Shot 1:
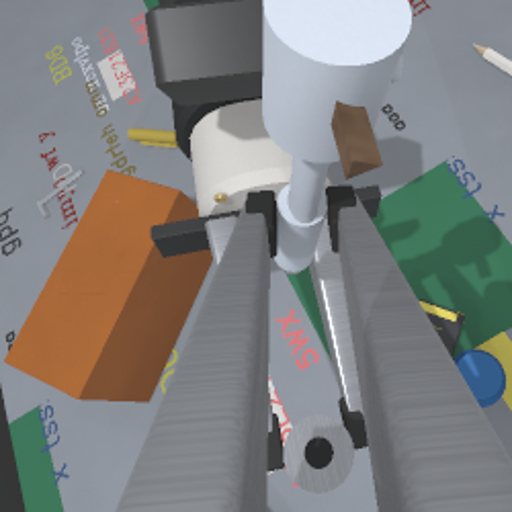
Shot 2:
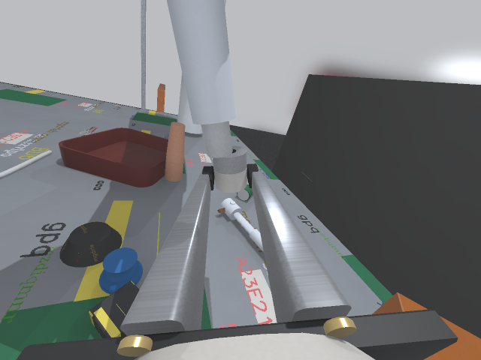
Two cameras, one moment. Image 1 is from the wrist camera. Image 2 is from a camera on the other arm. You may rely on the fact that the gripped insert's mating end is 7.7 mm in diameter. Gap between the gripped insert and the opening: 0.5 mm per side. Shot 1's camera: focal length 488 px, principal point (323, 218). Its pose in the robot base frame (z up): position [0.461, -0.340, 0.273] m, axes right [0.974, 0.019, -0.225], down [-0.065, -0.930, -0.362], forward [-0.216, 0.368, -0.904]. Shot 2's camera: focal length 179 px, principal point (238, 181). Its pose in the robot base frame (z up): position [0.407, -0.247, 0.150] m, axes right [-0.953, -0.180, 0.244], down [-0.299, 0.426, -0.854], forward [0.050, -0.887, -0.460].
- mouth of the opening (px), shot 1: (318, 452)
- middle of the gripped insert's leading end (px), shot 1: (291, 263)
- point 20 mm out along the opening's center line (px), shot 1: (321, 453)
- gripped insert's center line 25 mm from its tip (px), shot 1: (297, 232)
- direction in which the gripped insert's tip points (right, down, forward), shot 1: [-0.12, 0.41, 0.90]
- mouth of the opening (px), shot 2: (229, 151)
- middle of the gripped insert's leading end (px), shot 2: (219, 153)
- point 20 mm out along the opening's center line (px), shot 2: (227, 117)
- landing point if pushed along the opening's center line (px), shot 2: (224, 203)
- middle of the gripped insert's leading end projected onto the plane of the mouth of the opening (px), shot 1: (292, 281)
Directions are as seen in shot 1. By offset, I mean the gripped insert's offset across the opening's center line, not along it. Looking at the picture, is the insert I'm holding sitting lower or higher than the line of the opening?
higher
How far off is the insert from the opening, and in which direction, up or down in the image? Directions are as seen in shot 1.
53.6 mm up
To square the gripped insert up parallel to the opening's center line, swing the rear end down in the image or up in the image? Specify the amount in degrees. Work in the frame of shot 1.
1 degree up
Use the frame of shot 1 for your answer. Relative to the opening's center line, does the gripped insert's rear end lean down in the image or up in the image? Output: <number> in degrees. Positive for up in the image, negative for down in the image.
-1
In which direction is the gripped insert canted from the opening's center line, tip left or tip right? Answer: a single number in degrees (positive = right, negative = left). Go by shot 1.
-4
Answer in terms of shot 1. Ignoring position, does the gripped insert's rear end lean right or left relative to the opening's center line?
right
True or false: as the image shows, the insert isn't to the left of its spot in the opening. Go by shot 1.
False
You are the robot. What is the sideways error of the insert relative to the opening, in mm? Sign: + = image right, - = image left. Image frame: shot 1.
-9.4 mm
